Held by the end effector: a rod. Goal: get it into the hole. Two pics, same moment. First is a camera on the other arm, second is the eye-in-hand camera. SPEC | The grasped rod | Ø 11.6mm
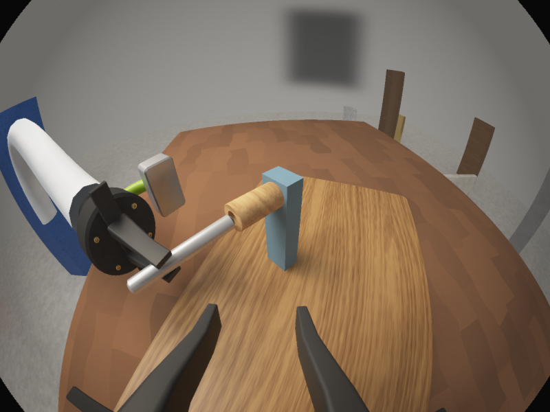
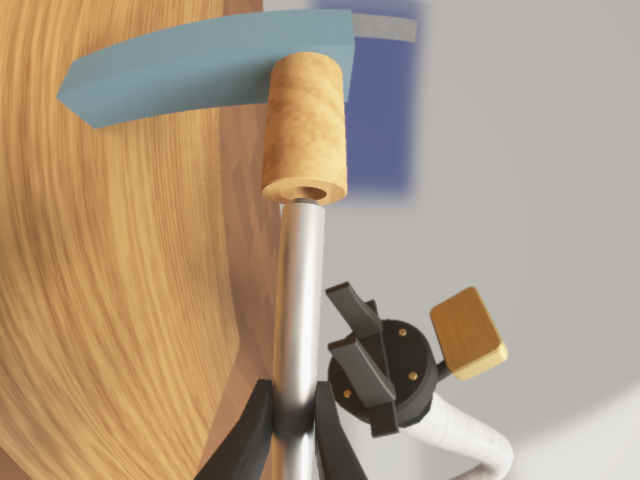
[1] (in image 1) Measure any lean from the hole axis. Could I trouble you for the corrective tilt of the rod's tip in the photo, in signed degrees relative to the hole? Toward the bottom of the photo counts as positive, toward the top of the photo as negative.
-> +2°

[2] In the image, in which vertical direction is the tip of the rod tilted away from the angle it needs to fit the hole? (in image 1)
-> Up

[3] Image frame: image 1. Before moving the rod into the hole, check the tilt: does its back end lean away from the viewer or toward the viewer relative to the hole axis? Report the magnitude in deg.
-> 1 degree away

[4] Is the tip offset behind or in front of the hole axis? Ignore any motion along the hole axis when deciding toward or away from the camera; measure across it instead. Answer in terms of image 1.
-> In front

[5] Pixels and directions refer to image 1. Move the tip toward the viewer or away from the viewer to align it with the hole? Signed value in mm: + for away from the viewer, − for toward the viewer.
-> 1
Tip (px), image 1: (232, 220)
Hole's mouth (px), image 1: (232, 218)
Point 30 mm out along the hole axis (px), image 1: (197, 238)
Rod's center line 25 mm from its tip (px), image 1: (203, 239)
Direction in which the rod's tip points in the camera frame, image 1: [0.71, -0.49, 0.50]
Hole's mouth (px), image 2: (303, 194)
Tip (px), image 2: (304, 202)
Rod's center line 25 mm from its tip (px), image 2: (298, 294)
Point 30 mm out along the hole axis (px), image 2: (302, 307)
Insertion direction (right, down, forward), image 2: [0.00, -0.99, 0.17]
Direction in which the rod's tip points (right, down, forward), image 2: [0.05, -0.99, 0.16]
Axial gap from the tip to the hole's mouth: 2 mm
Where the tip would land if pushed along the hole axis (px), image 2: (304, 196)
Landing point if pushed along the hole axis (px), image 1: (234, 219)

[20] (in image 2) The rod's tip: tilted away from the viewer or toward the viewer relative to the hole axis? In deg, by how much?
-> 1 degree toward
